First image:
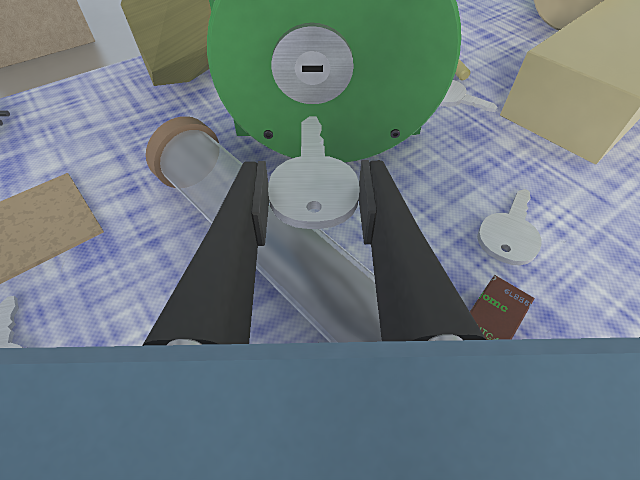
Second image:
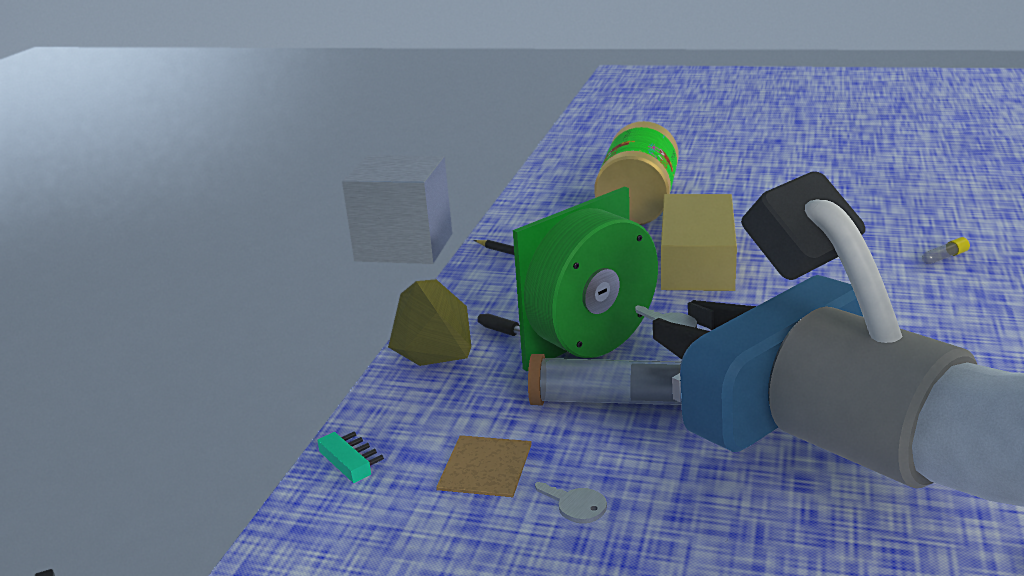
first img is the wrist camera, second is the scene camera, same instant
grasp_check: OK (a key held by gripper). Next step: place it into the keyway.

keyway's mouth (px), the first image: (312, 68)
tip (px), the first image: (313, 119)
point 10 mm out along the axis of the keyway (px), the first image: (312, 83)
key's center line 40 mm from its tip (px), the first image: (314, 212)
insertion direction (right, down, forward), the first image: [-0.02, -0.80, 0.60]
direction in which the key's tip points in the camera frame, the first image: [-0.02, -0.80, 0.60]
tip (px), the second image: (636, 307)
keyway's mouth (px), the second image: (602, 291)
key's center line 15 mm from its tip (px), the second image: (654, 315)
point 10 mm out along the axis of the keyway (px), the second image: (613, 296)
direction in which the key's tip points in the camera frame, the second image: [-0.63, -0.32, 0.71]
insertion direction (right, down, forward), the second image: [-0.63, -0.32, 0.71]
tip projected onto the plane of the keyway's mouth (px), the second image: (602, 291)
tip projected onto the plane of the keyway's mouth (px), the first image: (312, 68)
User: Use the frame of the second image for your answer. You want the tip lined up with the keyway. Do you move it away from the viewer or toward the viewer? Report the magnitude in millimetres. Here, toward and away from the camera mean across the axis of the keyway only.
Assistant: 0.0 mm
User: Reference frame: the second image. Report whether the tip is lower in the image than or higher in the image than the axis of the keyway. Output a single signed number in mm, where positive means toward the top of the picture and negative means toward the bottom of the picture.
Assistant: -0.1
